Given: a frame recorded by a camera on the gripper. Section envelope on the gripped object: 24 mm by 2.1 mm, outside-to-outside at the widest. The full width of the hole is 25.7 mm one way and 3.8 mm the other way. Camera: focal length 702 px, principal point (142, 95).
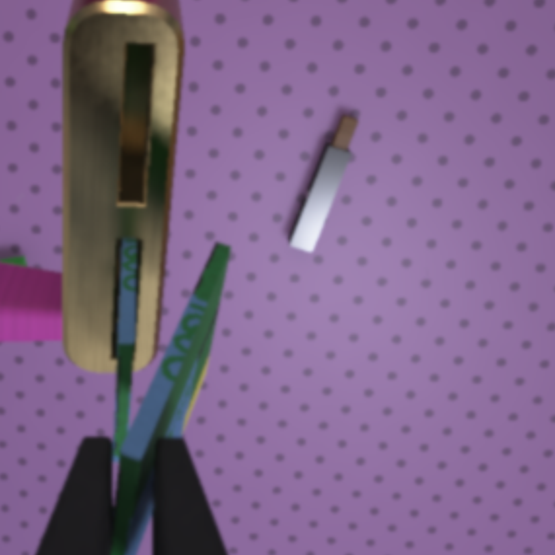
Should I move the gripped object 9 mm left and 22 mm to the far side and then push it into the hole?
No. That move goes the wrong way. Swing the gripped object's tail end 21 degrees right, pivoting on its leading end. Turn it 3 degrees counterclockwise, as seen from its tail end. Shift the gripped object 9 mm left and 22 mm to the near side. Then push it straight in.

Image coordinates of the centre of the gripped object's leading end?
(211, 309)

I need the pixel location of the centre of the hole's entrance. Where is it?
(135, 129)

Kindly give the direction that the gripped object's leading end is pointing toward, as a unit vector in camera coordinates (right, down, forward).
[0.36, -0.43, 0.83]

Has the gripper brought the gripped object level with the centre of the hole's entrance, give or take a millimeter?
No

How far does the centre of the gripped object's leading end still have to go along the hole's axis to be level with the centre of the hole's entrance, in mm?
12 mm

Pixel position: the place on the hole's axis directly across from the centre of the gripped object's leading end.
(134, 180)

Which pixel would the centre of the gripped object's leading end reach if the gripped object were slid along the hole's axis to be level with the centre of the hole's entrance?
(204, 250)
